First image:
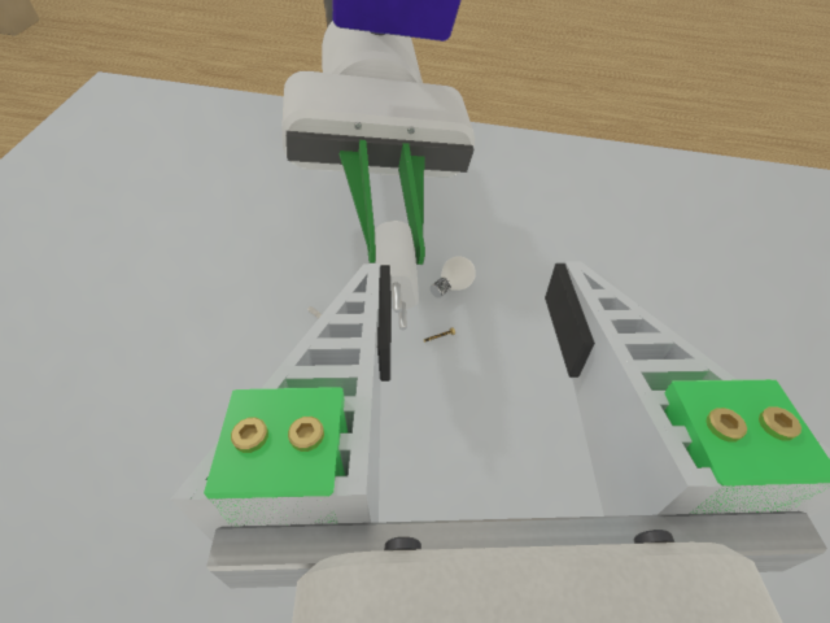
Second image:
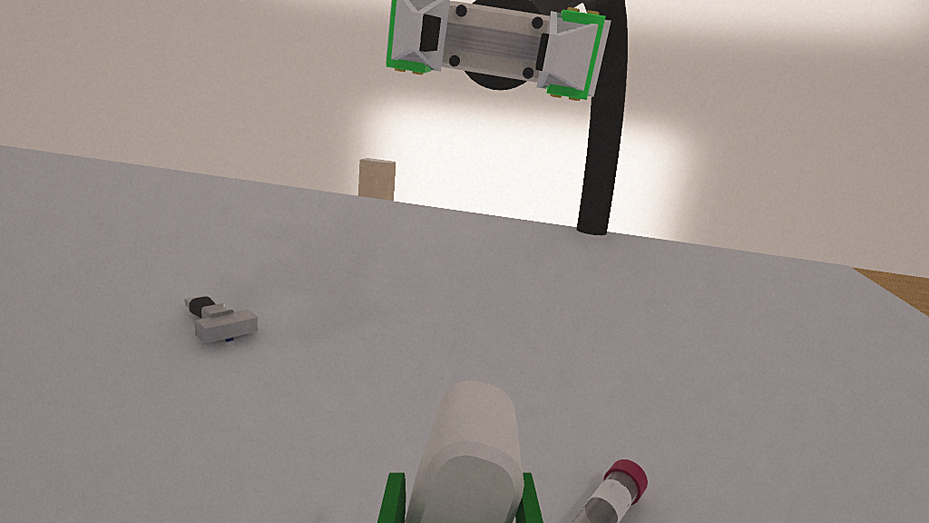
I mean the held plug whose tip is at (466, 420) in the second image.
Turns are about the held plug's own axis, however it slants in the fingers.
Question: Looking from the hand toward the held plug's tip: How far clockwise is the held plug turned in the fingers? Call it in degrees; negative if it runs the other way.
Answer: 18

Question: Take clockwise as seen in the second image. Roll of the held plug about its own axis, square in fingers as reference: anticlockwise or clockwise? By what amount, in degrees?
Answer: Clockwise, 18°

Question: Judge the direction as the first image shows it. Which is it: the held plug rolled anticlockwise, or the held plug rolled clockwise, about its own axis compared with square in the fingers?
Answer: Anticlockwise

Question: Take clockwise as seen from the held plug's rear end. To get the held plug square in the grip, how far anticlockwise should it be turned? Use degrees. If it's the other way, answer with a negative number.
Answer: 18

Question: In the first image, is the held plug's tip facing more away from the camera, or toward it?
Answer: Toward
